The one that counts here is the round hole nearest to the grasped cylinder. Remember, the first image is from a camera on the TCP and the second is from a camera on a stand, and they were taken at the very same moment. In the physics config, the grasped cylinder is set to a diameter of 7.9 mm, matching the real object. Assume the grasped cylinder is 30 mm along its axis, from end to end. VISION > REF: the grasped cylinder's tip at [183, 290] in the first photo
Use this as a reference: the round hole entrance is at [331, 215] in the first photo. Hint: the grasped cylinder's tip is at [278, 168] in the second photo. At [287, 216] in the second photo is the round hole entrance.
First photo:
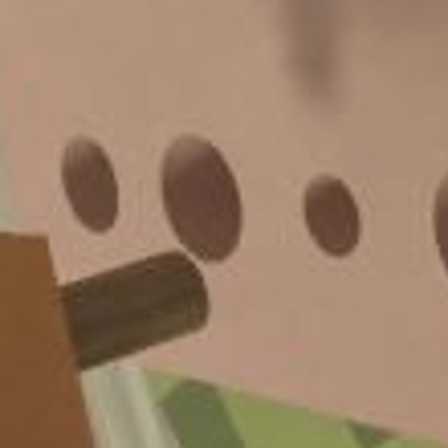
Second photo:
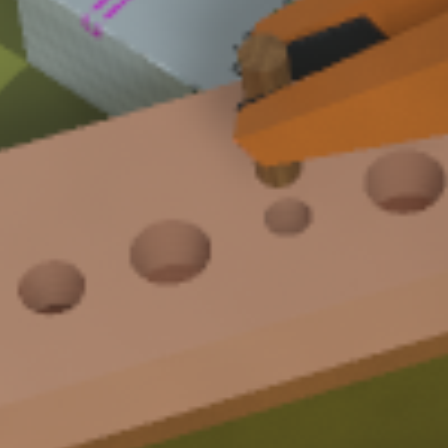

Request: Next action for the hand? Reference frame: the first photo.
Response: Tilt the grasped cylinder's rear end 2° closer to the camera, pivoting on its tip. Shift the grasped cylinder 2.6 mm up in the image and 2.4 mm closer to the camera. Then slide it straight in.
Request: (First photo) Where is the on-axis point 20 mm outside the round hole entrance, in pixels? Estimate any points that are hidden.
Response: [162, 267]
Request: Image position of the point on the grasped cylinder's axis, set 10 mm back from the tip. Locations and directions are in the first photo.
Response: [92, 321]
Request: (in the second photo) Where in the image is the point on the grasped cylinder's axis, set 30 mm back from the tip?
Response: [262, 53]
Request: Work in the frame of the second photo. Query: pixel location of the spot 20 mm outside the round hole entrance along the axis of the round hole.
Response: [280, 140]
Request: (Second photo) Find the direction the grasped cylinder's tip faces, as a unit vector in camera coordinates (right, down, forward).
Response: [0.10, 0.47, 0.87]
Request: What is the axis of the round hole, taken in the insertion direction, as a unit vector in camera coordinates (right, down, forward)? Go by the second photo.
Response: [0.07, 0.51, 0.86]
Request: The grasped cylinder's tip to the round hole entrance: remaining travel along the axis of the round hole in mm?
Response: 17.0 mm
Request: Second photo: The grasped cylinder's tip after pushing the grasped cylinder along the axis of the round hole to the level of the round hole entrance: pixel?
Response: [284, 233]
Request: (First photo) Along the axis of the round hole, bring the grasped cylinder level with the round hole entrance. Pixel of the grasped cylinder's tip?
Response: [324, 246]
